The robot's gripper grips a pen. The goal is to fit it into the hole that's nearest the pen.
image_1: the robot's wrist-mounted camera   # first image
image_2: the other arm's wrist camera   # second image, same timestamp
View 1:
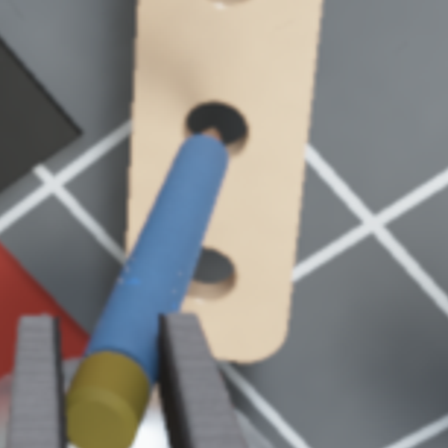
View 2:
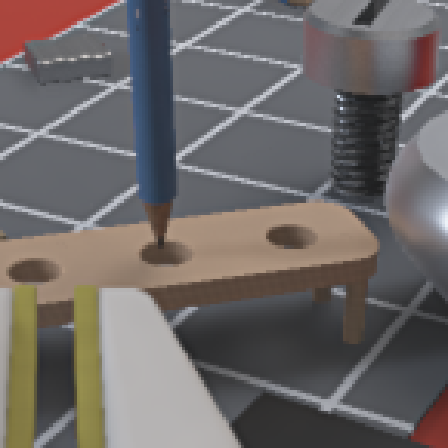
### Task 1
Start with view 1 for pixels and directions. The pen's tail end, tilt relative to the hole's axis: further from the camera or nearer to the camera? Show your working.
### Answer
Leading end at (214, 129)
50 mm back along its center line: (164, 256)
If it were straight, that would be at (194, 280)
The difference has a component of 18.0 px nearer to the camera
At about 6.16 px/mm, that's 18.0 / 6.16 = 2.9 mm
Its tail end leans asin(2.9 / 50) = 3° that way, so its leading end points further from the camera
Final answer: nearer
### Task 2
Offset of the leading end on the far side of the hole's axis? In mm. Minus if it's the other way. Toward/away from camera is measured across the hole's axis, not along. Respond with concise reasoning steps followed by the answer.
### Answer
View 1: leading end at (214, 129), hole at (215, 132)
View 2: leading end at (160, 247), hole at (166, 252)
Let g be the gap along the axis, d the offset away from view 1's camera, and s the offset to the right in view 1
s ≈ -0.2 mm
In view 1 it looks -0.5 mm out along the axis: 0.43 g + 0.9 d = -0.5
In view 2 it looks 1.2 mm out along the axis: 0.88 g + 0.11 d + 0.45 s = 1.2
Solving: g = 1.6 mm, d = -1.3 mm
Final answer: -1.3
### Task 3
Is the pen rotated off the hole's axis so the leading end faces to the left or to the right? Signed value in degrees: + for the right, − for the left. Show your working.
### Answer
Leading end at (214, 129)
50 mm back along its center line: (164, 256)
If it were straight, that would be at (194, 280)
The difference has a component of 33.3 px to the left
At about 7.28 px/mm, that's 33.3 / 7.28 = 4.6 mm
Its tail end leans asin(4.6 / 50) = 5° that way, so its leading end points to the right
Final answer: 5
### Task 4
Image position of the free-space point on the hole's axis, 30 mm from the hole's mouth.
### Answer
(204, 213)
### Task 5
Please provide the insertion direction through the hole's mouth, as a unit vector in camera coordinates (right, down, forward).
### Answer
[0.22, -0.34, 0.91]
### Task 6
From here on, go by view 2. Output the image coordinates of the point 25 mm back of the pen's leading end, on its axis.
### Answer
(155, 151)
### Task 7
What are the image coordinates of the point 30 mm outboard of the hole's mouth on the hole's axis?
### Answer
(165, 131)
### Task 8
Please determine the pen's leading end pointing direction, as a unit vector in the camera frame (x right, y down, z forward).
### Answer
[0.08, 0.82, 0.57]
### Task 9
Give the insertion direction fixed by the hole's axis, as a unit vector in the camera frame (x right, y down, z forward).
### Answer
[0.04, 0.87, 0.49]
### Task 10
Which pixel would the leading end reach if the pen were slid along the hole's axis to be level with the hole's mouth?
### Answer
(160, 253)
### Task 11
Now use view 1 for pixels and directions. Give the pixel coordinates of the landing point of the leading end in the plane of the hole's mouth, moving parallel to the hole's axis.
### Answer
(215, 125)
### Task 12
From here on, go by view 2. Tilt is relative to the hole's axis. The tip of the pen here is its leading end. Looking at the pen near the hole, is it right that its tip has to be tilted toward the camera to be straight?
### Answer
Yes
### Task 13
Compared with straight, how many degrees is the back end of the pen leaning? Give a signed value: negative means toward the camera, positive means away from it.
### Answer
-6°
